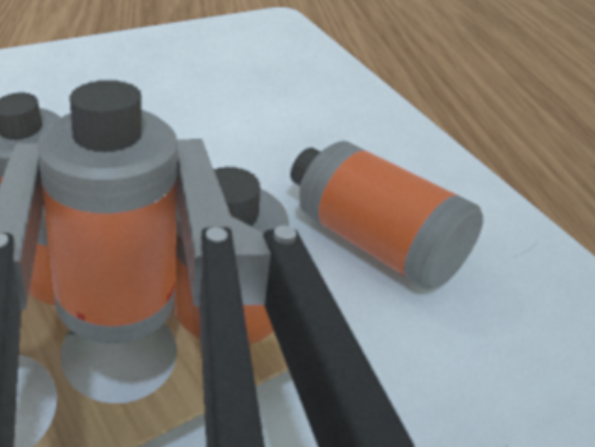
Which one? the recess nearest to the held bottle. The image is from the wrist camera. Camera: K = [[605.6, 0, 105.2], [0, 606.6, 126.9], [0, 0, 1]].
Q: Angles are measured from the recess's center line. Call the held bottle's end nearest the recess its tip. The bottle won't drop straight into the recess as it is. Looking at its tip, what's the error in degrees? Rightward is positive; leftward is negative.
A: -3°
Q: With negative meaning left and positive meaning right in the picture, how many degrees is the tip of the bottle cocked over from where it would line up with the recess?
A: -3°
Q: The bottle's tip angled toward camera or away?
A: toward
